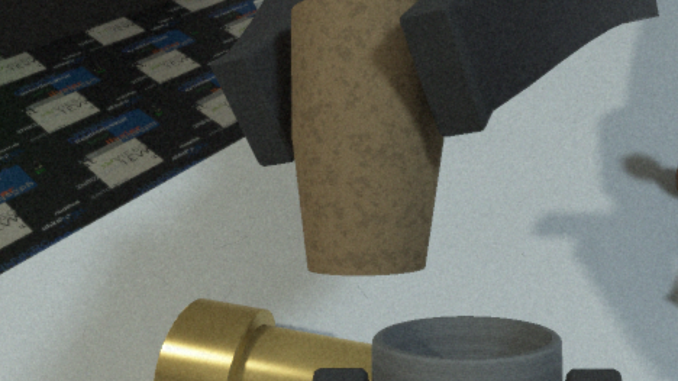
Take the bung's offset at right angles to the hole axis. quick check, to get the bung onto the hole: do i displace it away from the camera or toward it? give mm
toward the camera, 8.3 mm
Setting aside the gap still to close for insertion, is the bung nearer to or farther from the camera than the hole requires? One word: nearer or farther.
farther
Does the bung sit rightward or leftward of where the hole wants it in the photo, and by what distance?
Leftward, 14.7 mm
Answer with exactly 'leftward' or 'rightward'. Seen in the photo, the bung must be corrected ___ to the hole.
rightward
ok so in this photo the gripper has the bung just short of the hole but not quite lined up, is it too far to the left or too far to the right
too far to the left
